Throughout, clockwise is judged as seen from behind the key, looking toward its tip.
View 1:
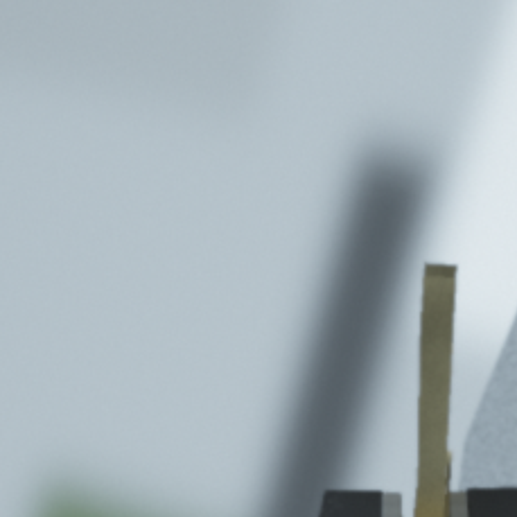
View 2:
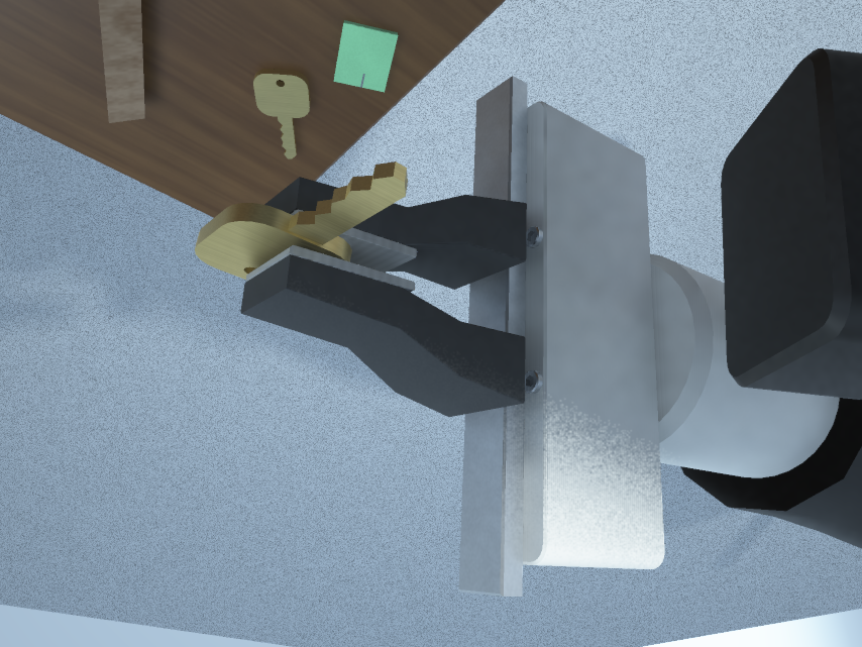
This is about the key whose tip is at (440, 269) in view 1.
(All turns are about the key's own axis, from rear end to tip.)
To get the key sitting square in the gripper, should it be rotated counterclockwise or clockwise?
clockwise
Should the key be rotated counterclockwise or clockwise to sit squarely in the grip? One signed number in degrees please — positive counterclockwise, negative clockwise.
-5
